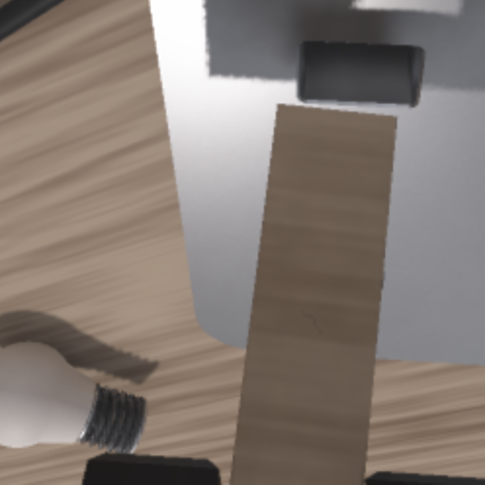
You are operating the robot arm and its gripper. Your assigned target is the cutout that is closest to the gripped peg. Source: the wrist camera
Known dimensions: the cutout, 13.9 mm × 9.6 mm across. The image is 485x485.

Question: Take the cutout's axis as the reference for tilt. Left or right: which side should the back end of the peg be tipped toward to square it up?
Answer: Right
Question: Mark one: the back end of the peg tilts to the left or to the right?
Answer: left
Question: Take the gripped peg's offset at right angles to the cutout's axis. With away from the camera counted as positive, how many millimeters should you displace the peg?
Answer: 1 mm
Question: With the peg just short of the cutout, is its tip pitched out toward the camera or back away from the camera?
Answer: Out toward the camera
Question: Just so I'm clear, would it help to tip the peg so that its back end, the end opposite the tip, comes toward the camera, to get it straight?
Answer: Yes
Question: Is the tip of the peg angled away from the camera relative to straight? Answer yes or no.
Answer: no
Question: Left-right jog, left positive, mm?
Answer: -2 mm
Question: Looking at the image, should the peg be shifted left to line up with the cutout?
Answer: No
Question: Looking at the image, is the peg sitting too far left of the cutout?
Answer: Yes
